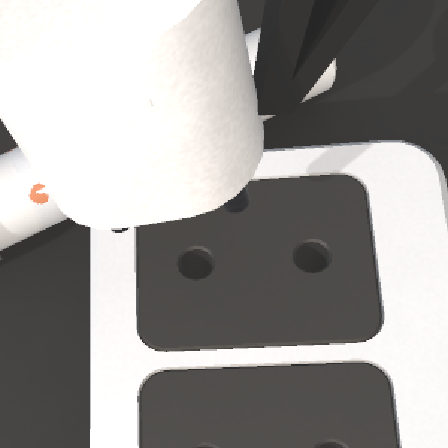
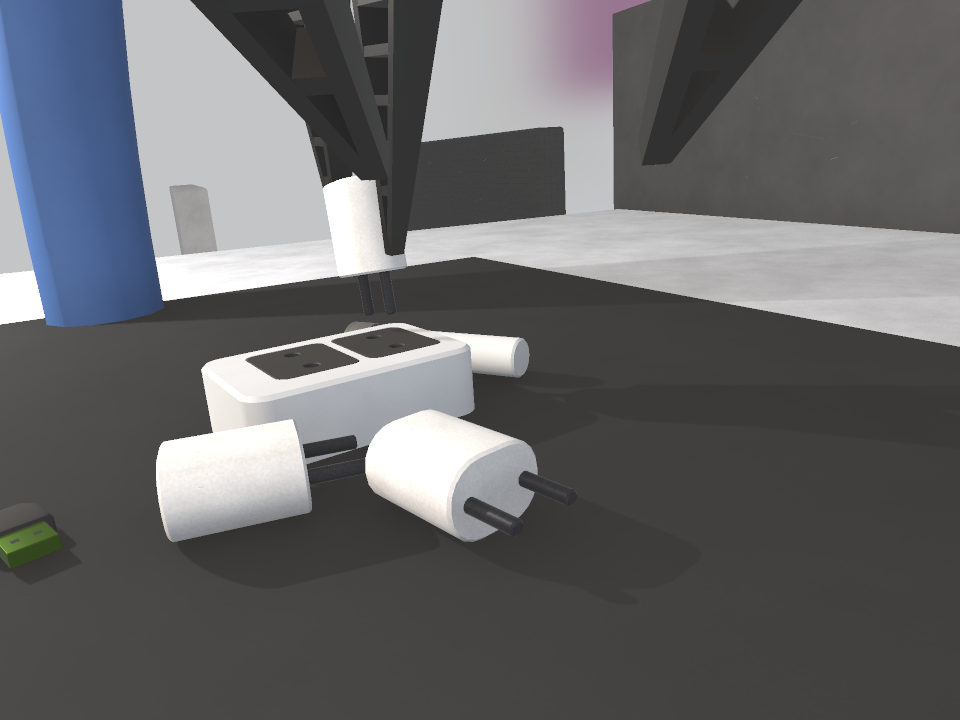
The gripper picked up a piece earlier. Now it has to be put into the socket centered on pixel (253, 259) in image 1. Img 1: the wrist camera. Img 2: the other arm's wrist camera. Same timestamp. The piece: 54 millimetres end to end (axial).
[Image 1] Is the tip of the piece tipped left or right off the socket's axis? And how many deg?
Right, 10 degrees

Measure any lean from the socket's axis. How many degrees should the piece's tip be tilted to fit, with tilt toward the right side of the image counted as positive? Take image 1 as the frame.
-10°

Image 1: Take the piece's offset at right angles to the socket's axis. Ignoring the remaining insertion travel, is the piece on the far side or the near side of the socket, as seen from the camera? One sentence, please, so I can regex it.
It is on the far side.

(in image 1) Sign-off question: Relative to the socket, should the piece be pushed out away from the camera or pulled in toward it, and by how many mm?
In toward the camera, 4.6 mm

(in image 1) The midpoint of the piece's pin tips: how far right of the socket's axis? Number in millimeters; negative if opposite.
-12.3

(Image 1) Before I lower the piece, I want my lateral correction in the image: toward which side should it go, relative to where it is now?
The right.
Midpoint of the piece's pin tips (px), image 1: (177, 212)
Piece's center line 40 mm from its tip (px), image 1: (109, 50)
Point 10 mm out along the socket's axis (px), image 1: (256, 230)
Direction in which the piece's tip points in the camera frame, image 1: [0.31, 0.35, 0.88]
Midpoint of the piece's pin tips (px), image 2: (380, 314)
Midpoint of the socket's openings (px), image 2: (384, 341)
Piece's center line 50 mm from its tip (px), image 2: (358, 190)
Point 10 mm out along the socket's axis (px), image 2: (382, 316)
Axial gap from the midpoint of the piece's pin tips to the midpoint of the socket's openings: 8.0 mm
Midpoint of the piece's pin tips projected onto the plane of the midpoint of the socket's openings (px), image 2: (382, 333)
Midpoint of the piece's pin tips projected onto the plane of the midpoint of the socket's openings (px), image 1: (179, 236)
